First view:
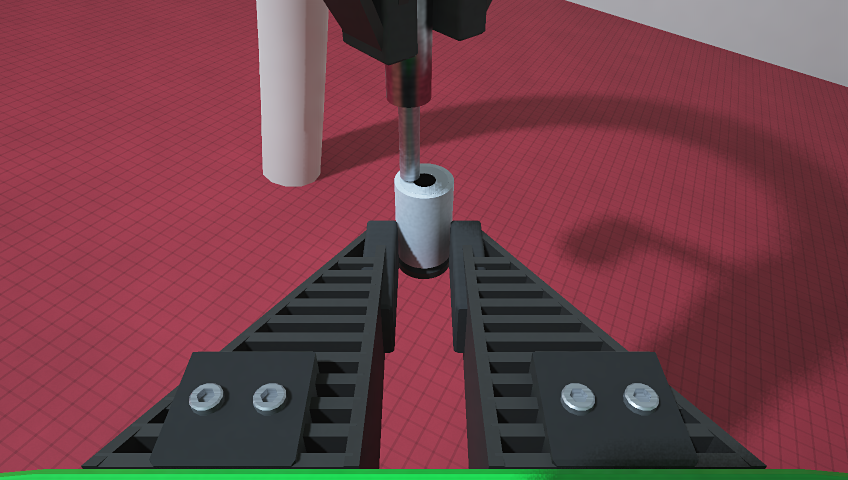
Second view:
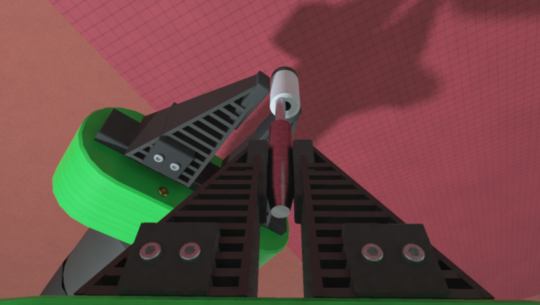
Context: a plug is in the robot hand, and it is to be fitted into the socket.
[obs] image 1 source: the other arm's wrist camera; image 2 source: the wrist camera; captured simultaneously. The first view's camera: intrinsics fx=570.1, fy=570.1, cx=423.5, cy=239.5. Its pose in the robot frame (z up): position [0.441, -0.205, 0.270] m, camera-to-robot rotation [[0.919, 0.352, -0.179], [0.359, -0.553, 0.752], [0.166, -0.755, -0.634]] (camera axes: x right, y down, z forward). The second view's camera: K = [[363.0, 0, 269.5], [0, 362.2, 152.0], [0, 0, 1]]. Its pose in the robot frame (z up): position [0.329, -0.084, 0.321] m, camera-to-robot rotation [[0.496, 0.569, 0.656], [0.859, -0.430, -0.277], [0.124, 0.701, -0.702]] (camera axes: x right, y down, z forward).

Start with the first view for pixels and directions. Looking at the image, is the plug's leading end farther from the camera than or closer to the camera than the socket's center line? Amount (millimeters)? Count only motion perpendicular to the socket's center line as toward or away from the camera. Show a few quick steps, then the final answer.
The first view: tip at (409, 177), socket at (424, 180)
The second view: tip at (280, 101), socket at (285, 106)
Let g be the gap along the axis, d the offset away from the first view's camera, and s the offset to the right in the first view
s ≈ -2.9 mm
In the first view it looks 0.4 mm out along the axis: 0.81 g + 0.58 d + 0.01 s = 0.4
In the second view it looks -1.9 mm out along the axis: 0.55 g - 0.64 d + 0.54 s = -1.9
Solving: g = 0.1 mm, d = 0.6 mm
Final answer: farther, 0.6 mm
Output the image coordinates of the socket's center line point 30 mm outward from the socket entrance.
(425, 33)
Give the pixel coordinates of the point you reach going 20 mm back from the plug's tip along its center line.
(408, 86)
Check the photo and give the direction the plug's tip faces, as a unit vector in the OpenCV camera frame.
[-0.01, 0.75, 0.67]
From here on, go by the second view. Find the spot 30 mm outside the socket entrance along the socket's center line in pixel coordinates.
(286, 155)
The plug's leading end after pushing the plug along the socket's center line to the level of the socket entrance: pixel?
(280, 101)
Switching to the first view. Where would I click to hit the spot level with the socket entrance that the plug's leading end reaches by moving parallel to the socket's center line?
(409, 178)
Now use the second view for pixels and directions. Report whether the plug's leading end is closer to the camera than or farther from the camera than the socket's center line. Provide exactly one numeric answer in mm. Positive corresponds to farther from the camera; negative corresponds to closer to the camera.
-2.3
